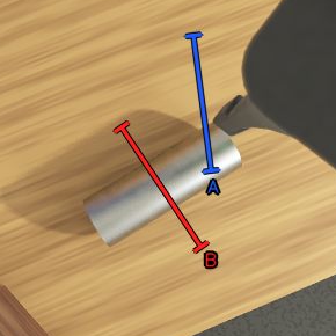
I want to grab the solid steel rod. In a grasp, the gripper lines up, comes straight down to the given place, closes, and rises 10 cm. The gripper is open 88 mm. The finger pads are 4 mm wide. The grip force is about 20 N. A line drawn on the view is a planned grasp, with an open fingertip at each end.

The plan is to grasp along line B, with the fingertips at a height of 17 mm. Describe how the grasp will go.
It's held firmly, and lifts cleanly.
